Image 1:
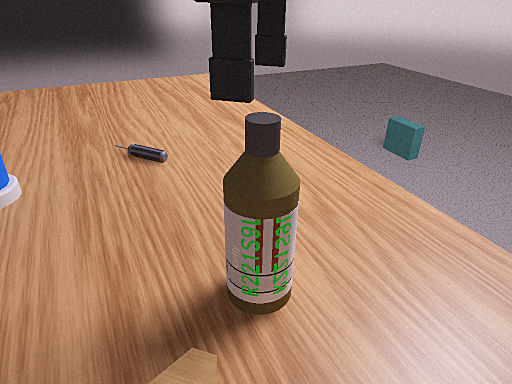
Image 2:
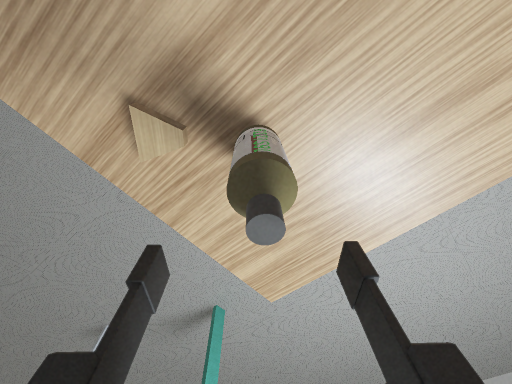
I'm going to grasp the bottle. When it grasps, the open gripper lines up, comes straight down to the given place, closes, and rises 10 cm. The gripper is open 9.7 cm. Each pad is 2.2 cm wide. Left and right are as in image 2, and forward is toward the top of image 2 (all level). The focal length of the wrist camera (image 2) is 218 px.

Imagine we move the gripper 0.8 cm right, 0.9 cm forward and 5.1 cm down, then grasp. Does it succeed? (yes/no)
yes

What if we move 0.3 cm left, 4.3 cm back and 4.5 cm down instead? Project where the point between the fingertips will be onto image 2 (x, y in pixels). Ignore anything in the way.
(249, 254)

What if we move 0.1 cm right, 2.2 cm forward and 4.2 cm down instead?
(254, 189)
